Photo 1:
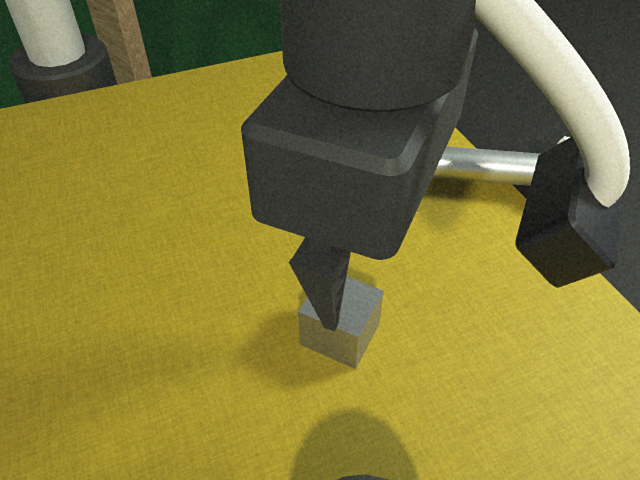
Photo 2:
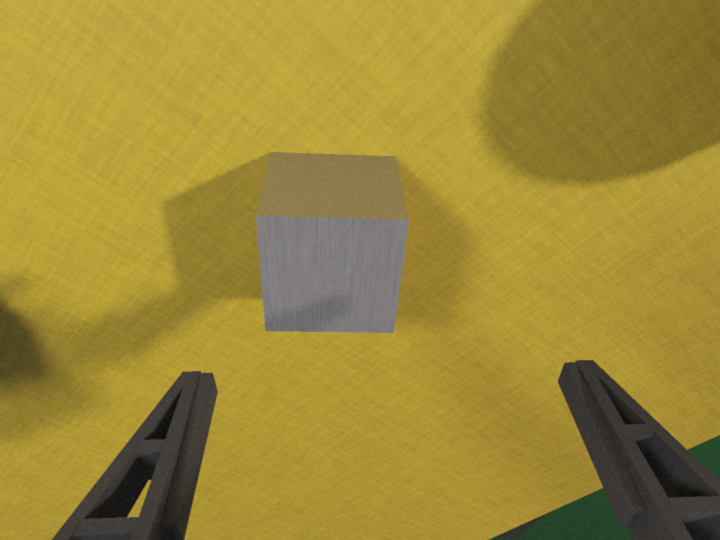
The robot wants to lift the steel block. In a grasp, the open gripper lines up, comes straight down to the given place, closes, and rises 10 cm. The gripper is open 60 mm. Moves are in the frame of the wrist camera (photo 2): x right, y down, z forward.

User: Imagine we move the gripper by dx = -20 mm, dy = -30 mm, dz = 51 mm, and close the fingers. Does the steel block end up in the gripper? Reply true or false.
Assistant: true
